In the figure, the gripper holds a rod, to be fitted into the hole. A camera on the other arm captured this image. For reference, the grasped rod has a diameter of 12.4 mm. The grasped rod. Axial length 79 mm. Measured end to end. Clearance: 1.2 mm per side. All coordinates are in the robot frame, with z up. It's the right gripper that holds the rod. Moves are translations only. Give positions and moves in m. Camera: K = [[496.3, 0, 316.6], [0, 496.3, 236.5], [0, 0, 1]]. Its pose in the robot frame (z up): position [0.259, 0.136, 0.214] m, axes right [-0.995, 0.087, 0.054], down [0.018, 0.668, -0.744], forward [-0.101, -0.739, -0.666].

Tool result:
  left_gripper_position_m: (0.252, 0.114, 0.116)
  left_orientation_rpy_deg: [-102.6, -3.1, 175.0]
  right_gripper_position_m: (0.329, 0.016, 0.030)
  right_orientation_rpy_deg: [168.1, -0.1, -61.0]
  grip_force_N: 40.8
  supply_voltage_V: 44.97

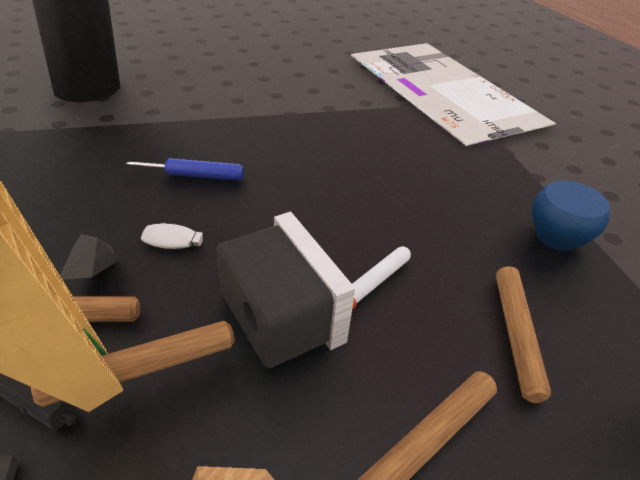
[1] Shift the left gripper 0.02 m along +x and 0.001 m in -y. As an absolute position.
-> (0.272, 0.113, 0.116)

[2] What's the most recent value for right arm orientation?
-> [168.1, -0.1, -61.0]
